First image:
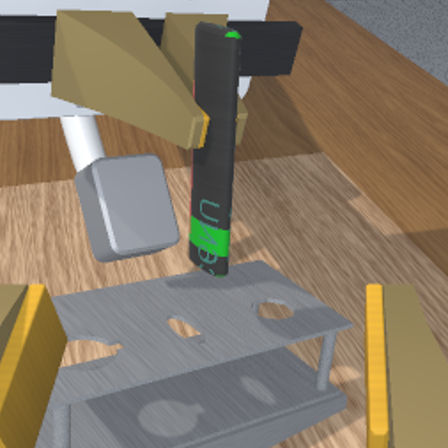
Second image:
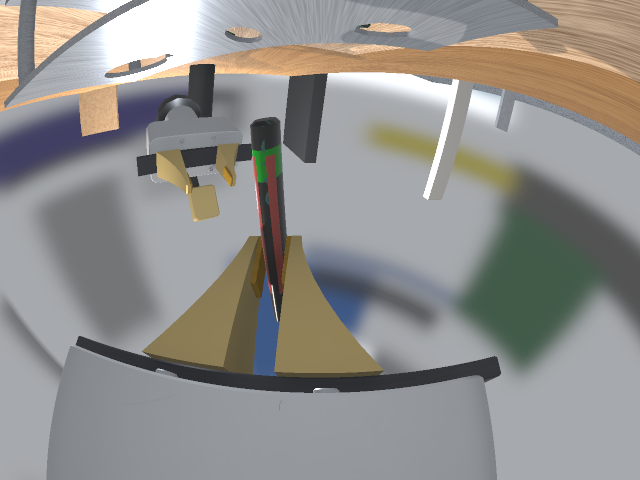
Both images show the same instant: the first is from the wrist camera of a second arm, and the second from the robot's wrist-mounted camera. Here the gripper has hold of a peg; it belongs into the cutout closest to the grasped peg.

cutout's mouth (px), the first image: x=186, y=328
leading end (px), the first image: x=207, y=266
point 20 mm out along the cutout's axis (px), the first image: x=190, y=275
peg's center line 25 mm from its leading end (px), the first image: x=210, y=193
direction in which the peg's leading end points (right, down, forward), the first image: [-0.11, 0.89, 0.43]
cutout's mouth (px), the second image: x=245, y=35
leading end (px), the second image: x=265, y=118
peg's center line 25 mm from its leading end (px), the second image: x=271, y=196
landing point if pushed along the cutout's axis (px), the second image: x=260, y=37
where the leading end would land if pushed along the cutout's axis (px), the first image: x=201, y=333
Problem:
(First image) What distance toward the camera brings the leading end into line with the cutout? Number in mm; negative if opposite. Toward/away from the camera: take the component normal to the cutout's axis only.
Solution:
-2.6
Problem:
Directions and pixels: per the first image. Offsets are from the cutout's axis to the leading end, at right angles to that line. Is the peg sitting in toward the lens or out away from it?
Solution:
in
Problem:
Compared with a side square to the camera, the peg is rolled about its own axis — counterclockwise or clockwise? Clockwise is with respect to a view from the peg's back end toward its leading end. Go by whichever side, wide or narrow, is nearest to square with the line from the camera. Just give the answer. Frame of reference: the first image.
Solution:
counterclockwise
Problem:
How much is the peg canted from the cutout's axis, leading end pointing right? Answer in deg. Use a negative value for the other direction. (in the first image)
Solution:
3
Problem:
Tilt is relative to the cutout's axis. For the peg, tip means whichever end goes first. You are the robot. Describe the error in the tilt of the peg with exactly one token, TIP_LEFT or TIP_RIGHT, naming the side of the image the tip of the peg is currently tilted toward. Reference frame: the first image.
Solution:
TIP_RIGHT
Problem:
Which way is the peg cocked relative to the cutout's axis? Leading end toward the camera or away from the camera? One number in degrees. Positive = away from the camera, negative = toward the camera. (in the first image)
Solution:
-1
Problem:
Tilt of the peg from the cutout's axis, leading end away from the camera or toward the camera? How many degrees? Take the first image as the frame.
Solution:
1° toward
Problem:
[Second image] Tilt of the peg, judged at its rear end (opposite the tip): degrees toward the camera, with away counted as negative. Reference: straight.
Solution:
2°
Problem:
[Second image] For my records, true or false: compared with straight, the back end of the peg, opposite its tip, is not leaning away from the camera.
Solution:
True
